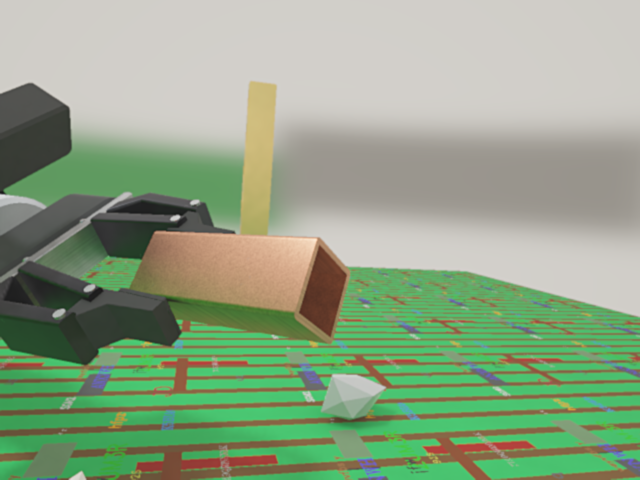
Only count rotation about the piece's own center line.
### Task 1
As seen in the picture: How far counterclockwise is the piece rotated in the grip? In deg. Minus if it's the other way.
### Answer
27
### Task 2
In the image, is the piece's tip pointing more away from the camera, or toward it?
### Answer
toward
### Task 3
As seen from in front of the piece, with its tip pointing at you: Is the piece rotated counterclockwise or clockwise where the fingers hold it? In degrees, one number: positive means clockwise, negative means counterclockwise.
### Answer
-27
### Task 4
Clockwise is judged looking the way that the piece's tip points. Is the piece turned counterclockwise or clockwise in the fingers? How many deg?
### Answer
clockwise, 27°
